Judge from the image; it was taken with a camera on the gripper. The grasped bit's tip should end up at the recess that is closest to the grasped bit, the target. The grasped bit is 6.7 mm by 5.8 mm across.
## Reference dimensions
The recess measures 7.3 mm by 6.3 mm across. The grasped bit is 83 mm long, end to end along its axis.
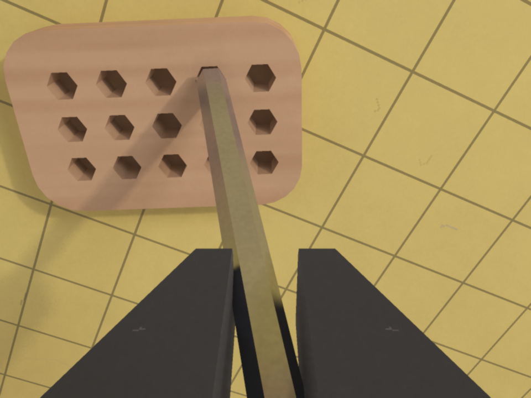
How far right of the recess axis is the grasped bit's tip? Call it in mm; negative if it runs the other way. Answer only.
0
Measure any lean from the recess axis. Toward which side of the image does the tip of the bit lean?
Left
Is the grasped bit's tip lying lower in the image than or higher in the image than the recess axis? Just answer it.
Higher
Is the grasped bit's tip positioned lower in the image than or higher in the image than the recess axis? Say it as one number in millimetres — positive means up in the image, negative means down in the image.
+1
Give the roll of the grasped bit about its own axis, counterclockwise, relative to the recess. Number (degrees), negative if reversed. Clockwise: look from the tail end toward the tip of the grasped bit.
-2
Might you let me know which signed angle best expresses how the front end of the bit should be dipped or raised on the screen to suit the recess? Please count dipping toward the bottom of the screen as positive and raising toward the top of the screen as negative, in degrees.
+15°
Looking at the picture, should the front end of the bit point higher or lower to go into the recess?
lower
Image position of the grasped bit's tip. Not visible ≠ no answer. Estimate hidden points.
(211, 79)
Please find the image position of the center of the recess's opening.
(210, 80)
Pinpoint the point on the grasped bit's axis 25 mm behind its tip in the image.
(224, 143)
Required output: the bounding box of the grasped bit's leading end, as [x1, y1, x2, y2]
[199, 69, 223, 89]
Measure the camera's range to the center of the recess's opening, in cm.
11.5 cm
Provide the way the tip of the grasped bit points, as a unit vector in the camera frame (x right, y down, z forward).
[-0.18, -0.67, 0.72]
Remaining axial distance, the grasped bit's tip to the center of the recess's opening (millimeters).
Can't tell exactly when looking along the axis: about 0 to 8 mm. A look from the side would settle it.
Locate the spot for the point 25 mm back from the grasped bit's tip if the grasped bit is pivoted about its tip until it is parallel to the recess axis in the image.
(197, 112)
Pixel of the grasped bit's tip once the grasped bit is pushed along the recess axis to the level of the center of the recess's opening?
(212, 77)
